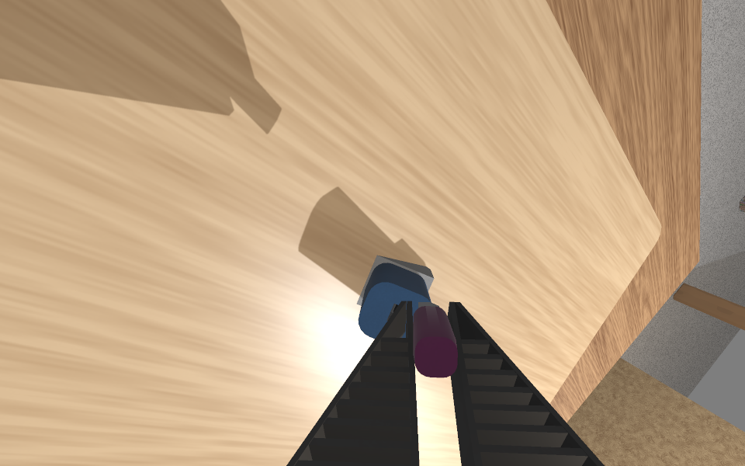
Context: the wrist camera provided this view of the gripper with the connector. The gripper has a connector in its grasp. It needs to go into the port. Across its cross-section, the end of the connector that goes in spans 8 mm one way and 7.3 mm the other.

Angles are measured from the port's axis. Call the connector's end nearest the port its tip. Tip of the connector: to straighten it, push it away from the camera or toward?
Toward
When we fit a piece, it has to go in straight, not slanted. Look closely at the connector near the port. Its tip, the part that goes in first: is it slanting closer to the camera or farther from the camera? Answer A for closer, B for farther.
B
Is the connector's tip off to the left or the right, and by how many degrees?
The right, 2°
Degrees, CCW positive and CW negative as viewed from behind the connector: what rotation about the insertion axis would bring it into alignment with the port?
-22°
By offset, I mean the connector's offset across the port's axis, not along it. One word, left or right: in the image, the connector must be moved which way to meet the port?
left
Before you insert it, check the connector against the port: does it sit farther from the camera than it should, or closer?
Closer
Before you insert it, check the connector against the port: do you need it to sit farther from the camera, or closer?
Farther
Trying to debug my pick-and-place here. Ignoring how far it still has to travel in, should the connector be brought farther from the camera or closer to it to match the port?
Farther
